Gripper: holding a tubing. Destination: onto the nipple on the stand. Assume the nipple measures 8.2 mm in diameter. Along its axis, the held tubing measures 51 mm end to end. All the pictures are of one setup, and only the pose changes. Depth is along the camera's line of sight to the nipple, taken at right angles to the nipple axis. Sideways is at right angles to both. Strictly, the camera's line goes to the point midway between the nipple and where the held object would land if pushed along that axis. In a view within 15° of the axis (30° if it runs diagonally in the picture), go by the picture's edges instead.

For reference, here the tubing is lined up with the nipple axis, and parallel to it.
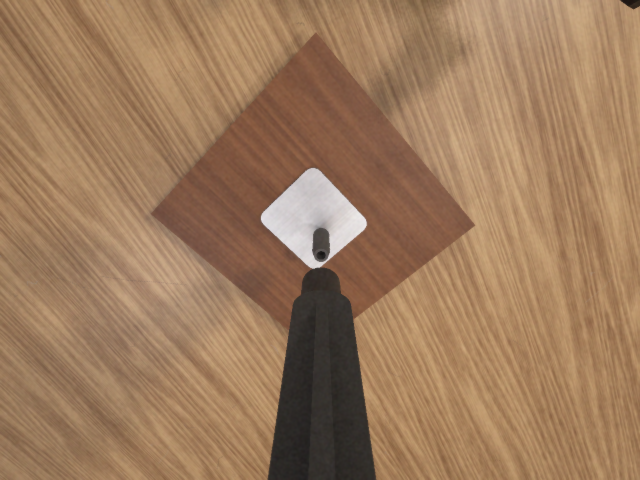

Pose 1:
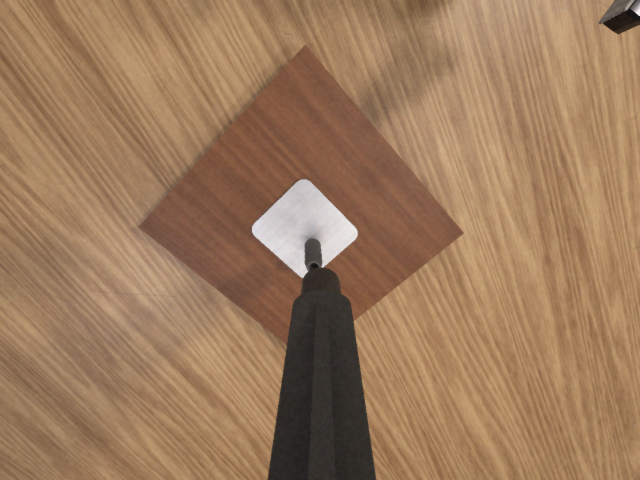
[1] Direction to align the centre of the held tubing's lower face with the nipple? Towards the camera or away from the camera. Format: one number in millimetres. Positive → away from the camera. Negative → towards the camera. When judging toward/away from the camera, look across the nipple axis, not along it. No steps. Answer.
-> 5
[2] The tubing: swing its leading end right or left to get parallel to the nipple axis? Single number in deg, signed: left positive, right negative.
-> 3
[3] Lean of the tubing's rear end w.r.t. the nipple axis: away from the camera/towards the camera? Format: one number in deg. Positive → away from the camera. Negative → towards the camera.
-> 0
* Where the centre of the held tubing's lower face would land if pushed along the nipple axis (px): (318, 257)

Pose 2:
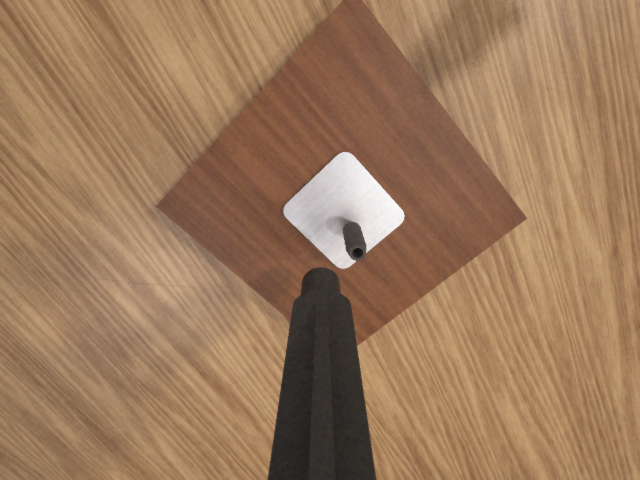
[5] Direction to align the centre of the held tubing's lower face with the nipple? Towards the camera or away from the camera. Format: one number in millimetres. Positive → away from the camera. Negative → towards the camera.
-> -8
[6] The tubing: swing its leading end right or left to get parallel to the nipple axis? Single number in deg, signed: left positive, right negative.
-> 0
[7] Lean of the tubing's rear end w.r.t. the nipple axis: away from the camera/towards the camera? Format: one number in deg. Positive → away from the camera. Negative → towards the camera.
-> 0
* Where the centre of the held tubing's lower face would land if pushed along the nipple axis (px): (320, 277)

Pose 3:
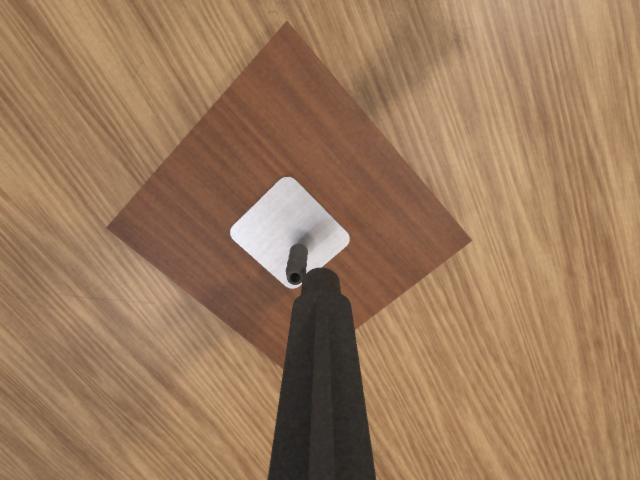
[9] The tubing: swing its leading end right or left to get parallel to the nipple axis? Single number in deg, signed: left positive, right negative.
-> 0
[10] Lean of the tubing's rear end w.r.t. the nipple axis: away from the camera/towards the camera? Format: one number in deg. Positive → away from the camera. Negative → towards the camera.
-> 0
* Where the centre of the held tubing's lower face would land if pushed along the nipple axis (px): (321, 278)

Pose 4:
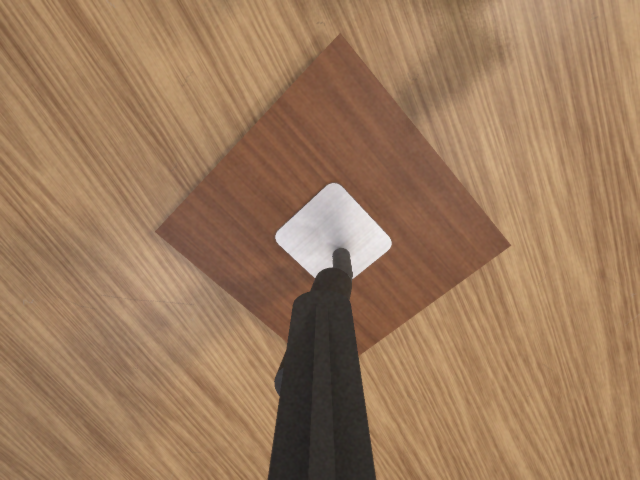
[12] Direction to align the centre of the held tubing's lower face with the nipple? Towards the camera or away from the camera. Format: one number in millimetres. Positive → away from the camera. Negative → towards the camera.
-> 3
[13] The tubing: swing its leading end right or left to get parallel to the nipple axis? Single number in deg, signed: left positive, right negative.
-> 9
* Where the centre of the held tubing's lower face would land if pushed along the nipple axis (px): (332, 274)

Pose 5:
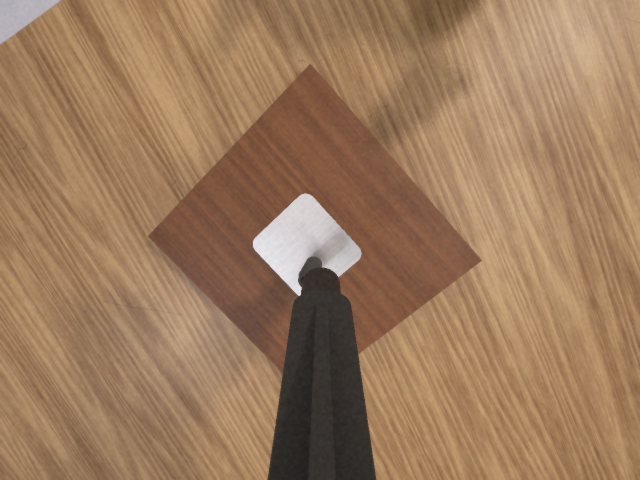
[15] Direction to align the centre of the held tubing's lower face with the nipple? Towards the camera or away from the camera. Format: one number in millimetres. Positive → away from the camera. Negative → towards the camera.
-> 6
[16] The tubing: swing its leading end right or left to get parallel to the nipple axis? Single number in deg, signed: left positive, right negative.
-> -9
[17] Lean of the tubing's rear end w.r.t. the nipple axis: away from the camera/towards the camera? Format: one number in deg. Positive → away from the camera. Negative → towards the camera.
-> 6
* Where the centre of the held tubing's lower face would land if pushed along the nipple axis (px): (324, 273)
